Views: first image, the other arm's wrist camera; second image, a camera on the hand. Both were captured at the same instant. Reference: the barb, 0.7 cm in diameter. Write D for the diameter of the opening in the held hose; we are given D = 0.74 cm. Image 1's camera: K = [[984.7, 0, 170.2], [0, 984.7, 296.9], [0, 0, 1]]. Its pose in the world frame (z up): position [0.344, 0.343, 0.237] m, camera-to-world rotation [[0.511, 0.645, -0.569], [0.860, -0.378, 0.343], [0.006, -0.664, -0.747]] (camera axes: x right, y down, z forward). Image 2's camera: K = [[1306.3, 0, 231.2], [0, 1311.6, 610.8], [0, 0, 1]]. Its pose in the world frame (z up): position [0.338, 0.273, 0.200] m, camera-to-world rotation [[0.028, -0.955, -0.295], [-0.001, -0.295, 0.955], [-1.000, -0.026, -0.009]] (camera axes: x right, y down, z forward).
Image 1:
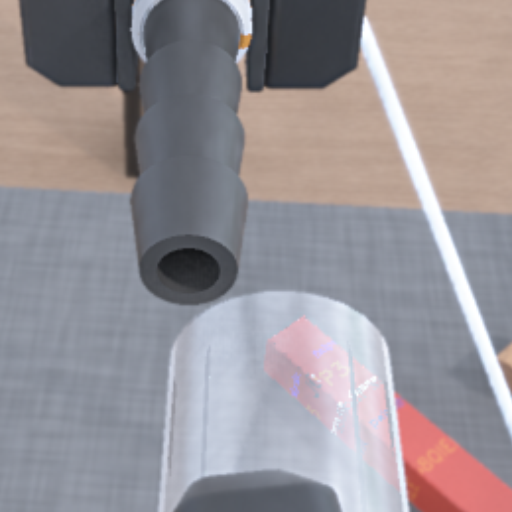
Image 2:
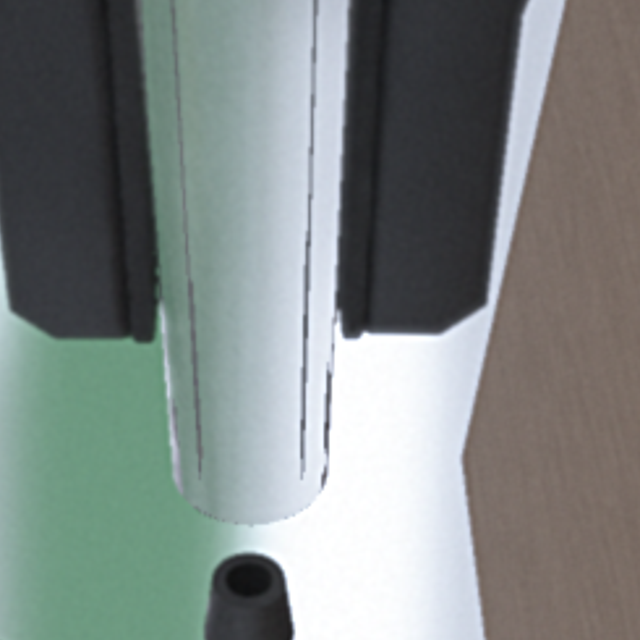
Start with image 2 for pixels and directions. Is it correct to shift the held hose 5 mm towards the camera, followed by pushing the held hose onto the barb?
No. Swing the held hose's tail end 2° away from the camera, pivoting on its leading end. Then make that move, and push it straight on.

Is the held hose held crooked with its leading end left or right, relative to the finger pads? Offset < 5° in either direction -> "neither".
neither
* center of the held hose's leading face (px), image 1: x=278, y=363
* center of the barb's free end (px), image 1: x=188, y=271
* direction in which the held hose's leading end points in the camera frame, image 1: [0.06, -0.71, 0.70]
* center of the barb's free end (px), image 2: x=249, y=579
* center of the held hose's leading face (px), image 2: x=251, y=470
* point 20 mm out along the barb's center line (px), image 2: x=247, y=356
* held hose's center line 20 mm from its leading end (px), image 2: x=247, y=228
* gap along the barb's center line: 6 mm
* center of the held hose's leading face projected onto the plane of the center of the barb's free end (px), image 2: x=251, y=533
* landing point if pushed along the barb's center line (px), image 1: x=272, y=275

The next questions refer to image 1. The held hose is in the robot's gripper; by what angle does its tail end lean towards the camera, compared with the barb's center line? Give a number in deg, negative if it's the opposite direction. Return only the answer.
0
